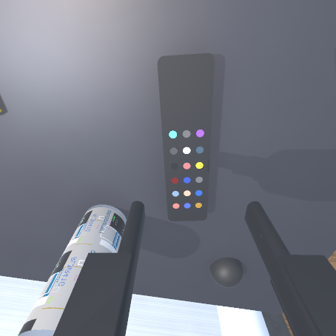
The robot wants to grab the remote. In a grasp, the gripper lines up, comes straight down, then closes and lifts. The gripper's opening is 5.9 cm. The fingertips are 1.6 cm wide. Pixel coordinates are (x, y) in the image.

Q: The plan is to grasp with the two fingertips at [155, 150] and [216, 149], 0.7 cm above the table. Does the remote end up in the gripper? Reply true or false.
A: true
